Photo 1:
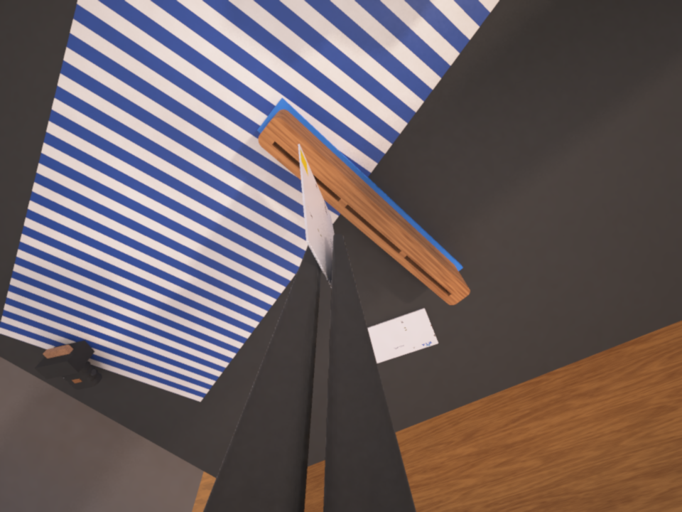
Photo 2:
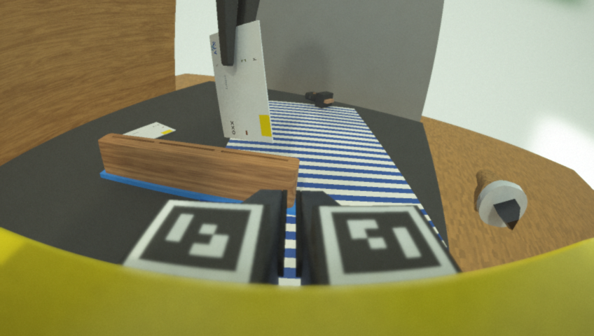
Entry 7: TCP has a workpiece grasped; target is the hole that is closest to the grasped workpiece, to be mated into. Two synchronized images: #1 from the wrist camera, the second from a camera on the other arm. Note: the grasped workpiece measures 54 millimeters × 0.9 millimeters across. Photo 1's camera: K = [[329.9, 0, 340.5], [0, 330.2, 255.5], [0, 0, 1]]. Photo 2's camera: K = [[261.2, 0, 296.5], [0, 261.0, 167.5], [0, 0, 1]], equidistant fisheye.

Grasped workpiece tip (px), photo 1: (315, 183)
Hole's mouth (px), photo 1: (308, 173)
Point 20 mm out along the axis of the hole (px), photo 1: (306, 183)
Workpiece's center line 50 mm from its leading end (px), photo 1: (323, 233)
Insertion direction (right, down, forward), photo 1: [-0.04, -0.52, 0.85]
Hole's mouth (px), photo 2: (253, 155)
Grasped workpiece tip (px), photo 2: (246, 139)
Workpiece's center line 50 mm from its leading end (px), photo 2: (237, 75)
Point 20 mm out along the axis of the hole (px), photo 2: (254, 132)
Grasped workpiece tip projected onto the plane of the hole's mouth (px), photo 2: (246, 155)
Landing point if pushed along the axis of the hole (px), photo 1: (316, 176)
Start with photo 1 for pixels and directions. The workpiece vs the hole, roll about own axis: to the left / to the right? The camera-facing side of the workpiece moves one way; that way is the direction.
Right
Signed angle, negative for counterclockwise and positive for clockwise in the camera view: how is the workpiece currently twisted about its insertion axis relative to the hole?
28°
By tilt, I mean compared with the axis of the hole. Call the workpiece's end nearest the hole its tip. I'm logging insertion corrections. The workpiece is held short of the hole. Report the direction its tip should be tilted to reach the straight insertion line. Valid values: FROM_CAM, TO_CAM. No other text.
FROM_CAM
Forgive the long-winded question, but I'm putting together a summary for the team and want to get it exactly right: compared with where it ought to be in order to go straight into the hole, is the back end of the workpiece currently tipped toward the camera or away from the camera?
Away
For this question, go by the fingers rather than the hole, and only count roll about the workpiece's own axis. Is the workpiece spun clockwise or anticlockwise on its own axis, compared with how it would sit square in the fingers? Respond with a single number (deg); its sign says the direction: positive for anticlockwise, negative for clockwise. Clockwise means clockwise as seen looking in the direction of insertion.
+18
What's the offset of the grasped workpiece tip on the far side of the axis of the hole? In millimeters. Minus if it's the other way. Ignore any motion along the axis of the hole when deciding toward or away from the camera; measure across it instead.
+1
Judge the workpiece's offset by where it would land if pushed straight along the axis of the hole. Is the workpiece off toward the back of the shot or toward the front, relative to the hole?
Toward the back
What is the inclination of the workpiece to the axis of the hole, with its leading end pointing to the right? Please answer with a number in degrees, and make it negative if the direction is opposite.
-7
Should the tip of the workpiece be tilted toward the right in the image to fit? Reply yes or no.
yes
